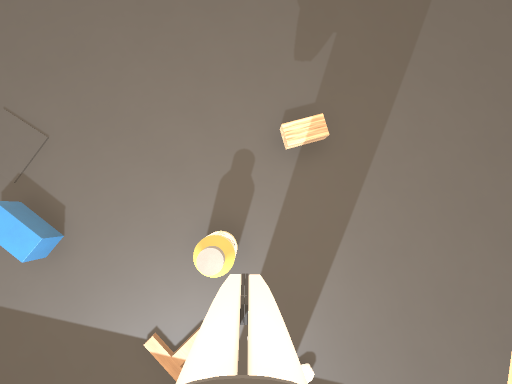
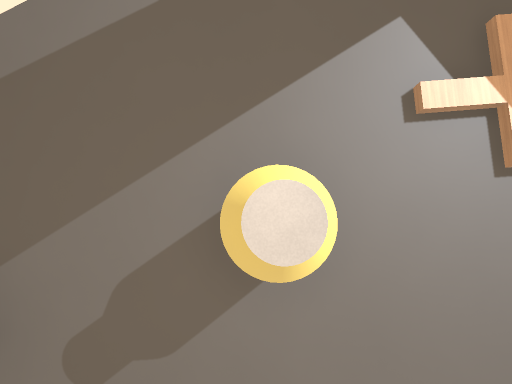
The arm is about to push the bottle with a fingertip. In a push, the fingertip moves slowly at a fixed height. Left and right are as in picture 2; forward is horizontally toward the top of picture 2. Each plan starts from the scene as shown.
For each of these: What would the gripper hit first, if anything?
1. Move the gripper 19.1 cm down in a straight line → The bottle
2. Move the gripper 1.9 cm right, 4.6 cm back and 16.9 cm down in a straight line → The bottle
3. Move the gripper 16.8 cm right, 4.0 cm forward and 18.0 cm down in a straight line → Nothing
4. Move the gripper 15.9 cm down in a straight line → The bottle
